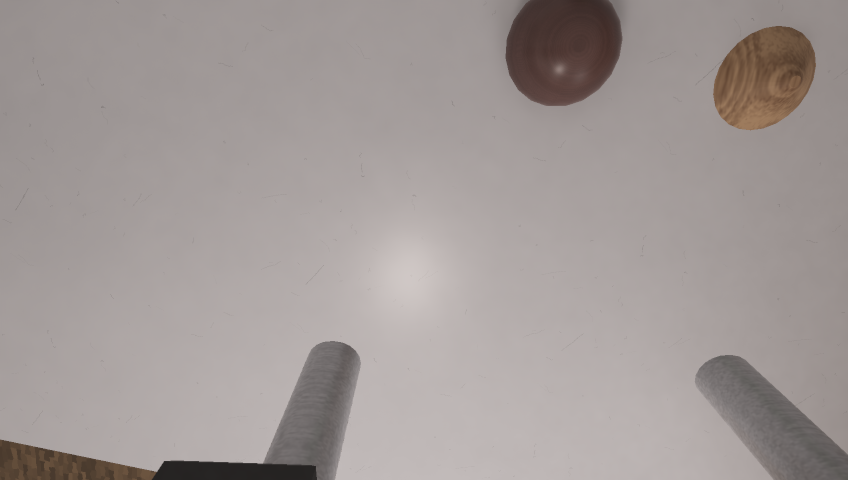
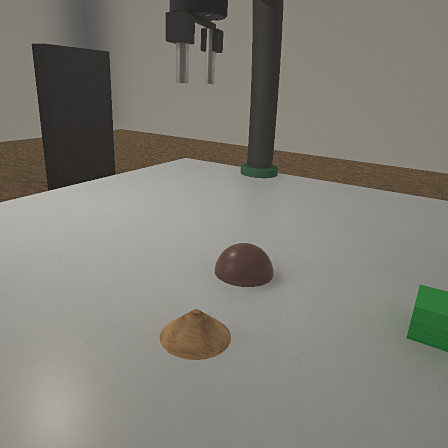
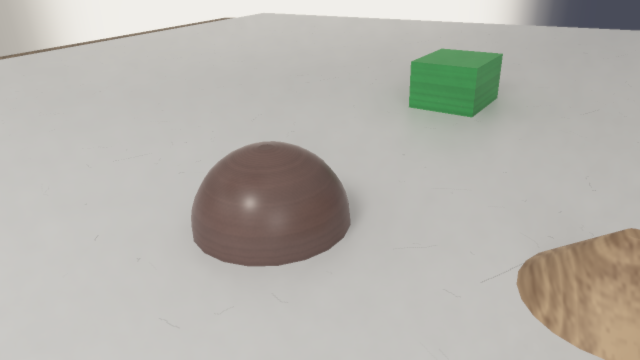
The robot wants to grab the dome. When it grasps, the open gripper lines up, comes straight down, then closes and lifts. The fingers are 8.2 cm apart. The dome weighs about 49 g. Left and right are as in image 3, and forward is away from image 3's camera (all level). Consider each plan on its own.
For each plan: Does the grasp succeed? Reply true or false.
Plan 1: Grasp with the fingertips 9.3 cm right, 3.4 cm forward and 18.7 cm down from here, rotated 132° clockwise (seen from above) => false
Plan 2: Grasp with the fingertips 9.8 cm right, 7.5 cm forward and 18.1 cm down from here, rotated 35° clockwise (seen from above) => false
